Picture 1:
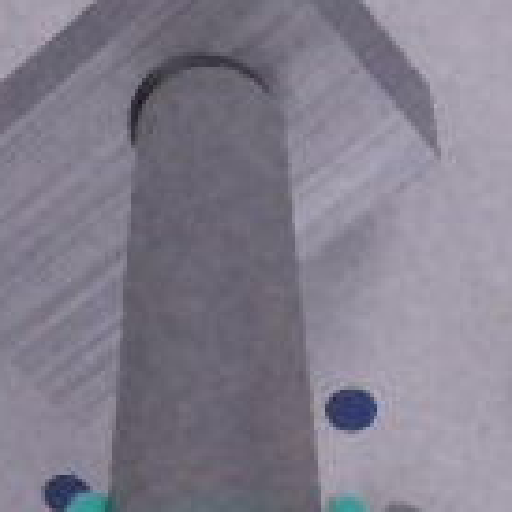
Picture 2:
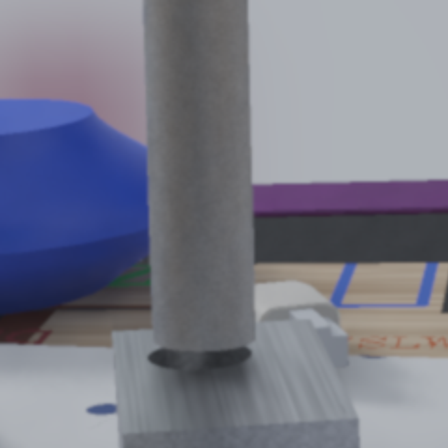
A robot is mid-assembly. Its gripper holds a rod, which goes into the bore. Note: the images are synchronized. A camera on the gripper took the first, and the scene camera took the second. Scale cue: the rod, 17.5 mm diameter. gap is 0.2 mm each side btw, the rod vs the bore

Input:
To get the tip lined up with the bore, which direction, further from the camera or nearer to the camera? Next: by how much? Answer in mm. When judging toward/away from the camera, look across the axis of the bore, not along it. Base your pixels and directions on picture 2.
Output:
0 mm

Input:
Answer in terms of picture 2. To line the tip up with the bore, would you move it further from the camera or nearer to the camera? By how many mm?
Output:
0 mm

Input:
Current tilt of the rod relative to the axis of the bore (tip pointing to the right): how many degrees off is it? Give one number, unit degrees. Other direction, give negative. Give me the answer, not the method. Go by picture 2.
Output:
-1

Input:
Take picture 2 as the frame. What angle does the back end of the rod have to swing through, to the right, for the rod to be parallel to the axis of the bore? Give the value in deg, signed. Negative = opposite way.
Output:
-1

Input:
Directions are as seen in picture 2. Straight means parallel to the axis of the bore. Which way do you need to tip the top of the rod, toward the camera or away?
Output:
toward
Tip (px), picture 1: (211, 139)
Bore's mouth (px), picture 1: (203, 127)
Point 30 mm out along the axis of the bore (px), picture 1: (192, 236)
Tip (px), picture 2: (204, 339)
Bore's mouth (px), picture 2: (199, 355)
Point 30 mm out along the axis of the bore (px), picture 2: (190, 182)
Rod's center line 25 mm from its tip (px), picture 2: (200, 194)
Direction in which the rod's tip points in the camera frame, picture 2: [0.03, 0.99, 0.16]
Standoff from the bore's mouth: 3 mm
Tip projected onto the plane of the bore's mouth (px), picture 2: (205, 354)
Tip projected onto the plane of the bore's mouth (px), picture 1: (211, 130)
